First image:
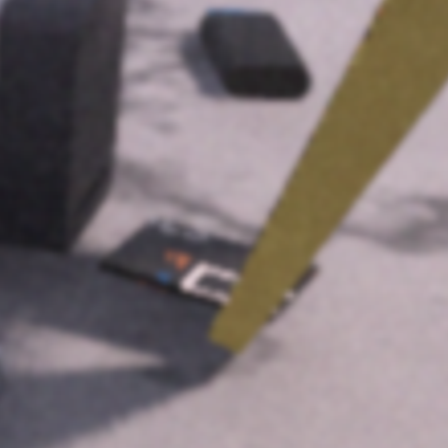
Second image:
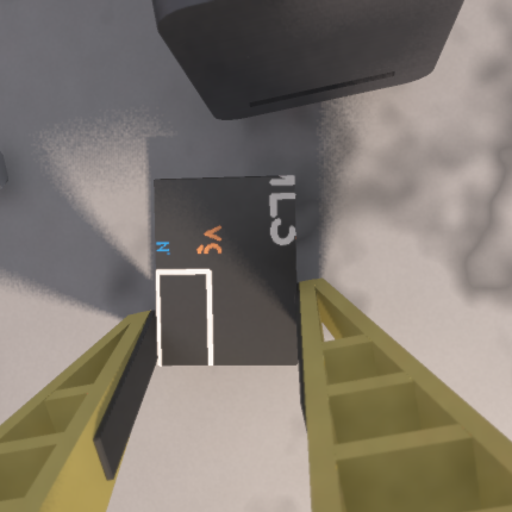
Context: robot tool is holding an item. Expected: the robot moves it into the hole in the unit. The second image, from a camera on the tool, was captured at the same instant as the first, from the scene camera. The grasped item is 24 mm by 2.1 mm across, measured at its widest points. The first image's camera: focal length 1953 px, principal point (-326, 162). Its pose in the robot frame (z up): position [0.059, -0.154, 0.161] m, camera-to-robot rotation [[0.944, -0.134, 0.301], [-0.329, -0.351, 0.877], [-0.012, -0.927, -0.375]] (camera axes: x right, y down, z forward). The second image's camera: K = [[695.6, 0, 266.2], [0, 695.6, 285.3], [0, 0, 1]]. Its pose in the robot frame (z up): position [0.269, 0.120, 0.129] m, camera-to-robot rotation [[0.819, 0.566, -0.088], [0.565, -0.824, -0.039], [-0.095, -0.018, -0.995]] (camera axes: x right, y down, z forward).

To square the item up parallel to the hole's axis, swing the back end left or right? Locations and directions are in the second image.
right
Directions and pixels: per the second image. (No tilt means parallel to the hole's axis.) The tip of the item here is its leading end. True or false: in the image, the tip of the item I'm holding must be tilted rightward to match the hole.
False
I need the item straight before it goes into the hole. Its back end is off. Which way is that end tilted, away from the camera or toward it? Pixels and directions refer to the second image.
Away from the camera.
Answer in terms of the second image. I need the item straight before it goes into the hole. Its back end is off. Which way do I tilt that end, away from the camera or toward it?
Toward the camera.
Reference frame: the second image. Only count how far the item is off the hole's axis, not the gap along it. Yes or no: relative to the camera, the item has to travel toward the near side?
Yes
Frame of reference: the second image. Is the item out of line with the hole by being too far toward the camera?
No
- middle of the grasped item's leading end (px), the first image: (125, 242)
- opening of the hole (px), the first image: (92, 191)
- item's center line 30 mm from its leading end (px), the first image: (285, 290)
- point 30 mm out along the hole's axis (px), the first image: (251, 217)
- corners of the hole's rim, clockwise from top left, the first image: (108, 163), (107, 175), (75, 221), (76, 208)
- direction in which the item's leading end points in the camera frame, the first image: [-0.81, -0.26, 0.52]
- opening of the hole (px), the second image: (321, 89)
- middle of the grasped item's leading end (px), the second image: (224, 177)
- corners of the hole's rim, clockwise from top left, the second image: (248, 102), (395, 71), (393, 76), (250, 107)
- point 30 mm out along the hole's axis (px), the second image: (355, 265)
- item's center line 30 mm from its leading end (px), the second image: (227, 353)
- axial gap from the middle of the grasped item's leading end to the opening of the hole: 11.0 mm
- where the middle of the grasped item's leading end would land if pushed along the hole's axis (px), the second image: (212, 114)
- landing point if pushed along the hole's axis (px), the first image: (66, 232)
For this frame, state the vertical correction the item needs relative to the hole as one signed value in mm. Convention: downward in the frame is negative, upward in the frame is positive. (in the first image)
+8.4 mm
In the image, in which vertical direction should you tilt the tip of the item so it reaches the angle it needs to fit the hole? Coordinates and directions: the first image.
Down
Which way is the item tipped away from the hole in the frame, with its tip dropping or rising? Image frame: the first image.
rising
